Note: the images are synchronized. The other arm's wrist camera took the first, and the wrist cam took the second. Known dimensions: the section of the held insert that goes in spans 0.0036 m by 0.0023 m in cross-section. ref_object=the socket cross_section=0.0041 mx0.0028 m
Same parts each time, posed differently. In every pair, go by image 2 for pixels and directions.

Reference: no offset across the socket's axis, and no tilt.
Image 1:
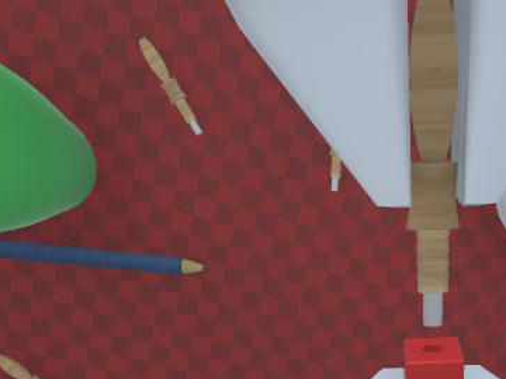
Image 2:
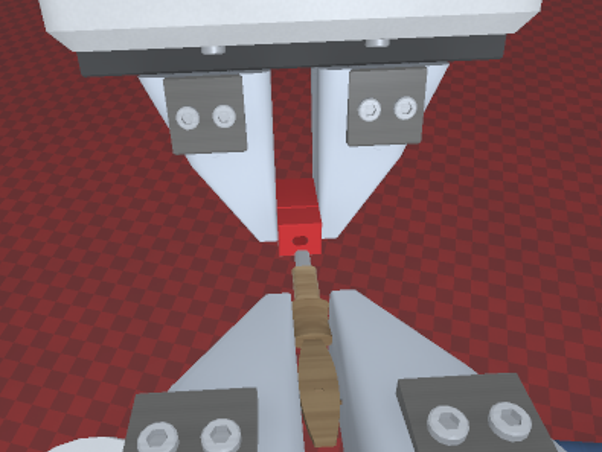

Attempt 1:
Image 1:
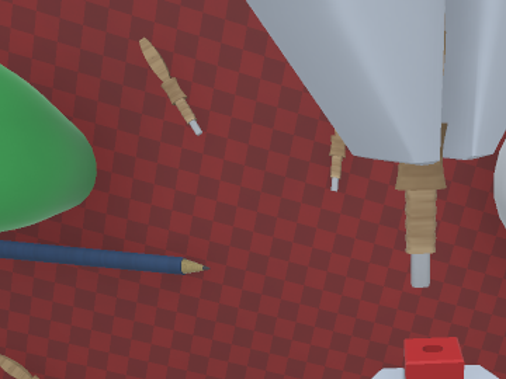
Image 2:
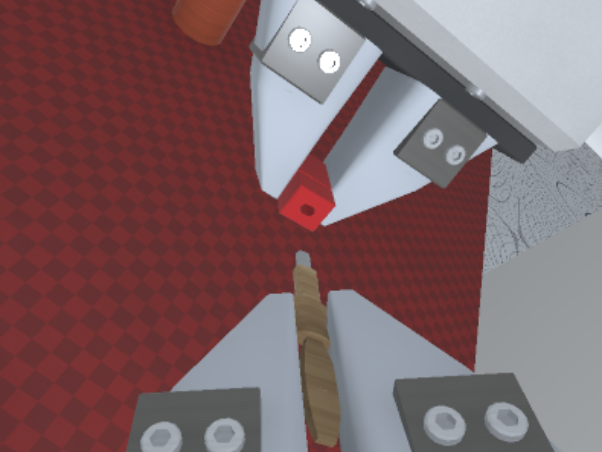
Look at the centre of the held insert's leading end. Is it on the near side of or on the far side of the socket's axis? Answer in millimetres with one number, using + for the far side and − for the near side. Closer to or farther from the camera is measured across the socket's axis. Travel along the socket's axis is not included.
6
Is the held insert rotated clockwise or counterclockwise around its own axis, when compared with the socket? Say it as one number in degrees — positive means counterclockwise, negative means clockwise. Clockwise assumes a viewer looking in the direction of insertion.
5.5
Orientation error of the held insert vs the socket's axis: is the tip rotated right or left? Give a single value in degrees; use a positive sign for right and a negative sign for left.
0.1
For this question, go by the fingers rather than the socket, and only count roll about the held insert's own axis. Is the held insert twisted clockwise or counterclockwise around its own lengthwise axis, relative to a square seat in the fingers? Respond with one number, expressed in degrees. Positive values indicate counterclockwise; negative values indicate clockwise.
-31.0
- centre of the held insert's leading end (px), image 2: (302, 255)
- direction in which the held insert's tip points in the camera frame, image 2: [-0.04, -0.60, 0.80]

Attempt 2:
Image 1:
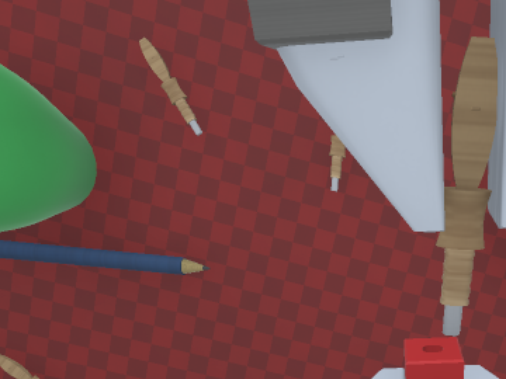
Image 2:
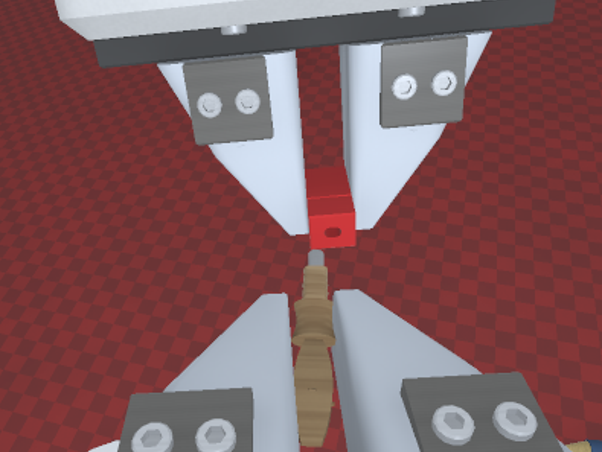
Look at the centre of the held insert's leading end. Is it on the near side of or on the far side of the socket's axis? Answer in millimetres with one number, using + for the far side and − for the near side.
5
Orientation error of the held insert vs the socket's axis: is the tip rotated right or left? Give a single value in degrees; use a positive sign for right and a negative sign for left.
4.3
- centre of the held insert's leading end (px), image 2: (316, 253)
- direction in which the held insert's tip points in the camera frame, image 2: [0.07, -0.61, 0.79]

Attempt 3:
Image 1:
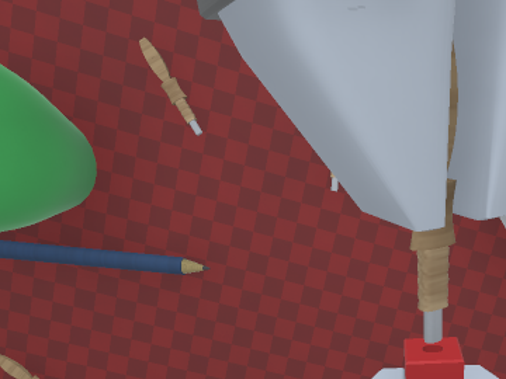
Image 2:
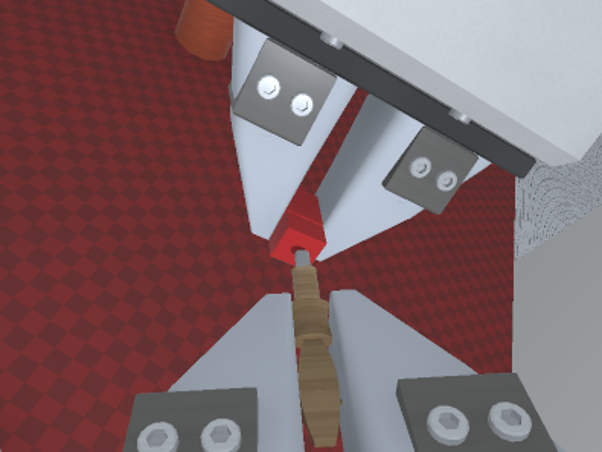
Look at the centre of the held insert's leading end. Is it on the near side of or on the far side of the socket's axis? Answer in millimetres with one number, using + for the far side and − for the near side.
-1
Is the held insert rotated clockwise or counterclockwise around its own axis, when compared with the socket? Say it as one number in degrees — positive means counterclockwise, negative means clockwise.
30.3
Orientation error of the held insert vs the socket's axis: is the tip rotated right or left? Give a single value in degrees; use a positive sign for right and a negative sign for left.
0.0
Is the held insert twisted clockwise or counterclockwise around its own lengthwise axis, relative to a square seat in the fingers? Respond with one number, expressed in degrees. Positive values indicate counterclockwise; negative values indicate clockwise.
0.0
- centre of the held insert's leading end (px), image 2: (301, 253)
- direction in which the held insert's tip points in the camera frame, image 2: [-0.05, -0.61, 0.79]
